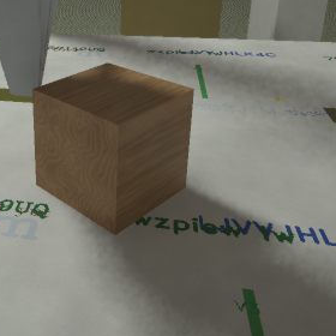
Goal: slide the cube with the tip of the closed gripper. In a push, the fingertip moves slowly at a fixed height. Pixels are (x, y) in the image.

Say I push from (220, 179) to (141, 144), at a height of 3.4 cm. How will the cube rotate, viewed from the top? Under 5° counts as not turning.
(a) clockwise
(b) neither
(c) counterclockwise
b
